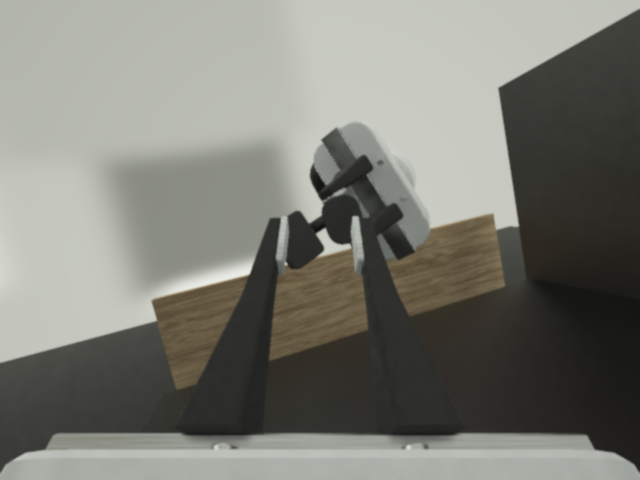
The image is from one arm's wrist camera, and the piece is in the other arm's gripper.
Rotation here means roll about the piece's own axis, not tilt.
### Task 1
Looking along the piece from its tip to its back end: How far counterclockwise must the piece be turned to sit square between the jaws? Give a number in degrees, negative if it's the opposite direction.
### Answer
15
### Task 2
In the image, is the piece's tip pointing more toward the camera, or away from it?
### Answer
toward
